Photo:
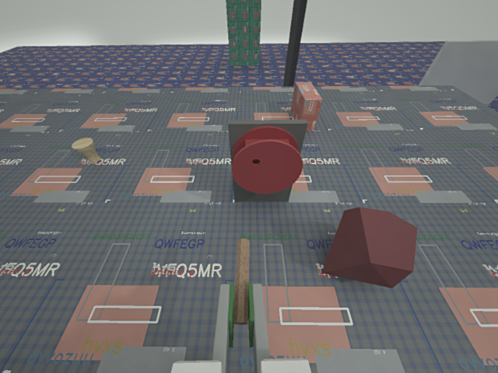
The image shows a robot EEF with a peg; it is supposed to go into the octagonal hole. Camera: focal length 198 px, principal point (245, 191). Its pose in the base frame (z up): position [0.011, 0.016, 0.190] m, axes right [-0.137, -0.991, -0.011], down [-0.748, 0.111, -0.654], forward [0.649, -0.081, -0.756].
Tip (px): (243, 241)
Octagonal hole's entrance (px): (256, 162)
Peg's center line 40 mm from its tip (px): (240, 320)
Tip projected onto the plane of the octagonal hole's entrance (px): (244, 162)

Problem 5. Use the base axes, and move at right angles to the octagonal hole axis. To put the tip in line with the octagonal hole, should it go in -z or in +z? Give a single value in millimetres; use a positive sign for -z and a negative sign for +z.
0.3

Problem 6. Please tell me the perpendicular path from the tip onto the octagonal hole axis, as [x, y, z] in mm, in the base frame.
[-1.4, -9.7, -0.3]

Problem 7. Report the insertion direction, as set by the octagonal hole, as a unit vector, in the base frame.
[0.99, -0.14, 0.00]

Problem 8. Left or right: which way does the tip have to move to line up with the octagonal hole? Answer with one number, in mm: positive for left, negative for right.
-9.8
